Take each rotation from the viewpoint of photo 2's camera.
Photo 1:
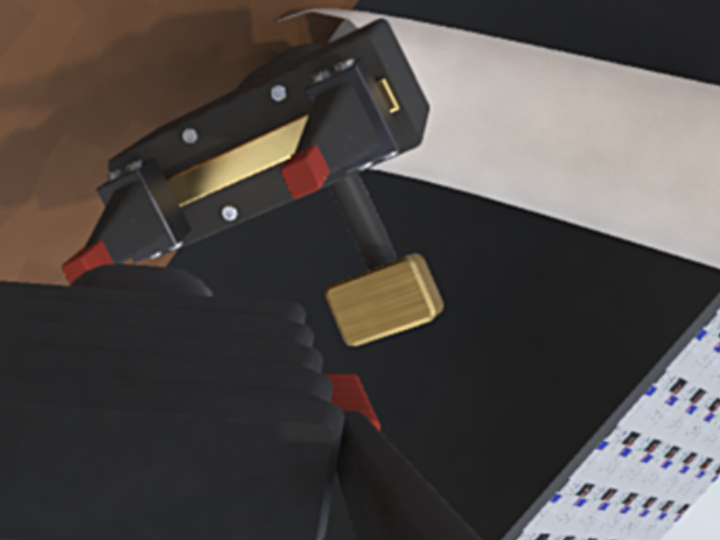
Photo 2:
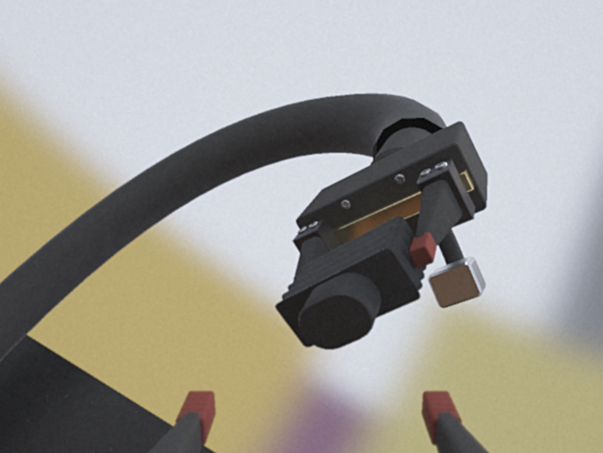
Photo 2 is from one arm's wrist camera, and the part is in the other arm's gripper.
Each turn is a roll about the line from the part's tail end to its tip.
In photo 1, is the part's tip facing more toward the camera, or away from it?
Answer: Away
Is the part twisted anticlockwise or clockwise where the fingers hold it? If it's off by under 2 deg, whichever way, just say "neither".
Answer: Anticlockwise
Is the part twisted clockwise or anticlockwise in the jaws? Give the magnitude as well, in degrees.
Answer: 4.5 deg anticlockwise
